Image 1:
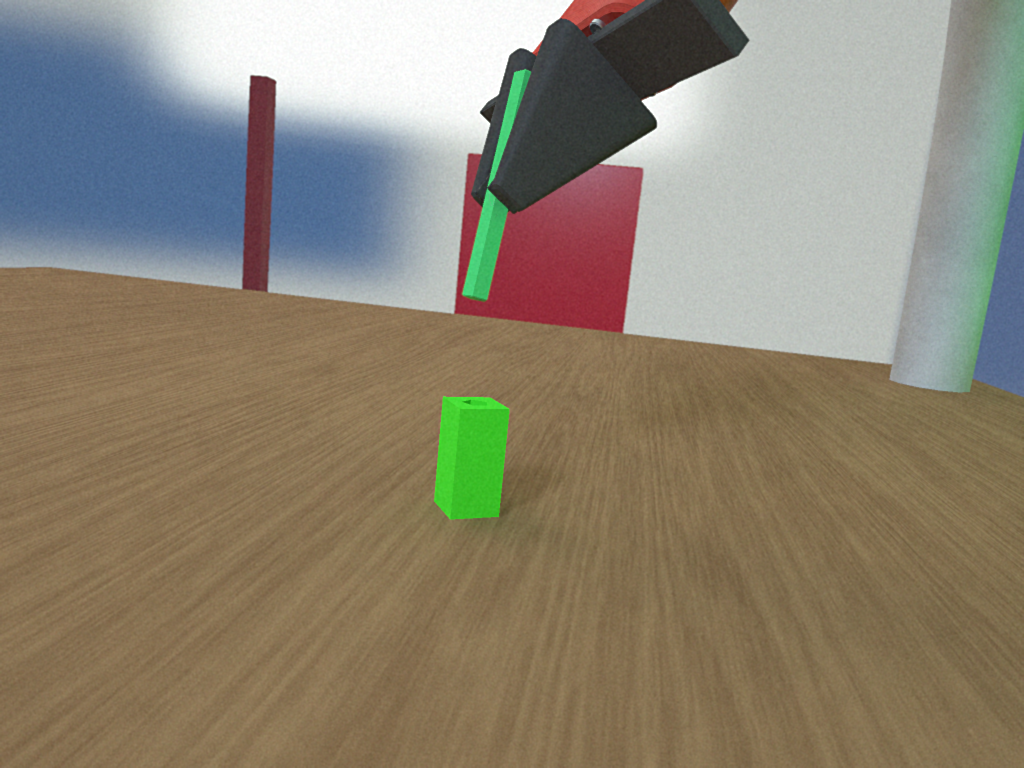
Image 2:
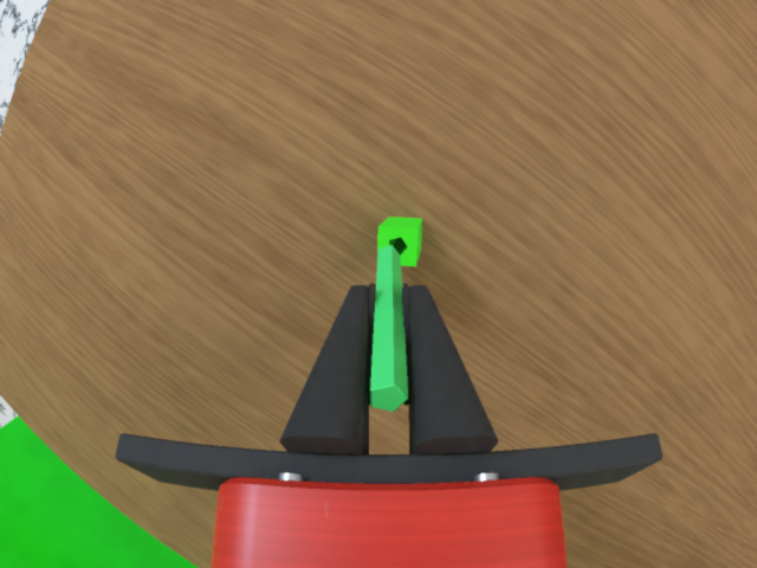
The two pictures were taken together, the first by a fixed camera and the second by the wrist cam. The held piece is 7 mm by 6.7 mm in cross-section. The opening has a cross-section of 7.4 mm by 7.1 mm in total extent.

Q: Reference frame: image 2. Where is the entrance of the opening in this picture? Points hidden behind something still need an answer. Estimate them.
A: (397, 246)

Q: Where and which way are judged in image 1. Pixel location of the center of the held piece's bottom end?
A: (475, 298)

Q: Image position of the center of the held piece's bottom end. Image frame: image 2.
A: (388, 255)

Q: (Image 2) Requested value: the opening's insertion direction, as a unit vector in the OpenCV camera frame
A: [0.13, -0.30, 0.95]

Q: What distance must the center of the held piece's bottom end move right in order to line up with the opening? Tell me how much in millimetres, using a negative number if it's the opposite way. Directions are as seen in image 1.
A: 2.7

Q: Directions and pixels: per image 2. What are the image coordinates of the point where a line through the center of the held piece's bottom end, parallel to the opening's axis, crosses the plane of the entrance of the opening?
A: (398, 239)

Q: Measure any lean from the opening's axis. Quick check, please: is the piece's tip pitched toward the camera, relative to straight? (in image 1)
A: Yes

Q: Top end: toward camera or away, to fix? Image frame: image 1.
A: toward

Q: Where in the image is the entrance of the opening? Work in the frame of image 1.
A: (475, 402)

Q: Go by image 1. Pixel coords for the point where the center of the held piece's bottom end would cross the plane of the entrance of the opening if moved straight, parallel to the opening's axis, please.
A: (465, 402)

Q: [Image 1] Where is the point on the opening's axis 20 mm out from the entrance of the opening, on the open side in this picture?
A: (482, 331)

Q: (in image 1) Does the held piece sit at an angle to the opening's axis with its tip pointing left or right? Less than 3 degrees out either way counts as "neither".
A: left

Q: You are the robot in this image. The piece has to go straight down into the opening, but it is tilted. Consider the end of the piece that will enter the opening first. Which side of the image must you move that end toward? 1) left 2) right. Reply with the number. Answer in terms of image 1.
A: 2

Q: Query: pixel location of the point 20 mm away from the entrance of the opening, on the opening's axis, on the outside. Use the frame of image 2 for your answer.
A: (390, 258)

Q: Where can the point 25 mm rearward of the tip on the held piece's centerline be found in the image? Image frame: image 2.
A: (388, 295)

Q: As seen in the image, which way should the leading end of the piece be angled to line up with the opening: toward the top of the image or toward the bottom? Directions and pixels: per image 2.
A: bottom

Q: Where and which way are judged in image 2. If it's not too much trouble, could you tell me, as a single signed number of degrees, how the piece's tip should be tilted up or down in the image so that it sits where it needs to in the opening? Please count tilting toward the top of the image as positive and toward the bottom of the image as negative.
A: -12°

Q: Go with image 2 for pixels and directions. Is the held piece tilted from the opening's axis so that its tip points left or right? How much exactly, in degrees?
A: 7 degrees left

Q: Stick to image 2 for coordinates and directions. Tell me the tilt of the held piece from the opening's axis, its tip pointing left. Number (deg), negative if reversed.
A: 7
